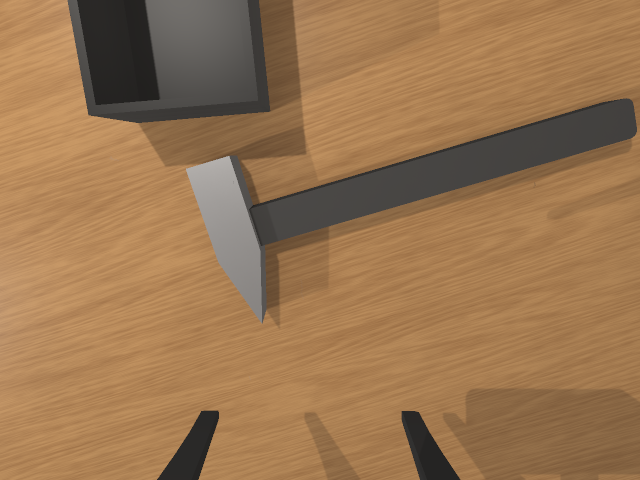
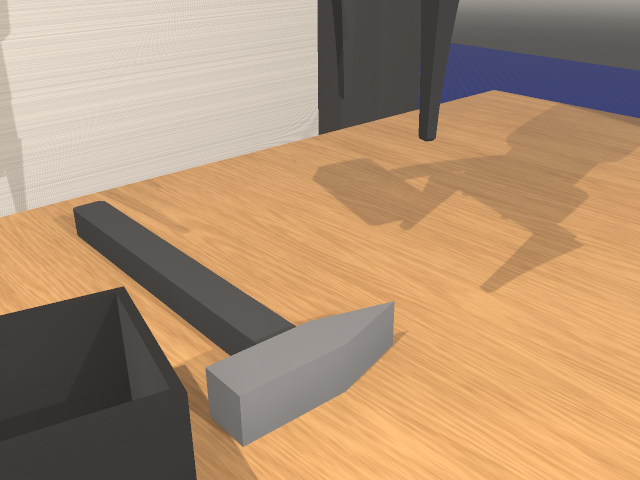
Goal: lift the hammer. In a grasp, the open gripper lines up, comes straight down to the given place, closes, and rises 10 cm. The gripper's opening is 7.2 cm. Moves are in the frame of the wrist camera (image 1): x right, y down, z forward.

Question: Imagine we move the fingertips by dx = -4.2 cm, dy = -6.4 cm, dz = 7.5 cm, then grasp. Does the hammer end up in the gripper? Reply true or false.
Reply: true

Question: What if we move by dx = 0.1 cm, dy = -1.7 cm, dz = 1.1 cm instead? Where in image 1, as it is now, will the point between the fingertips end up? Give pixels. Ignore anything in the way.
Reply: (312, 363)

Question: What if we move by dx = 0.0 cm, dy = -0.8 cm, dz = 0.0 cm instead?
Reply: (310, 393)
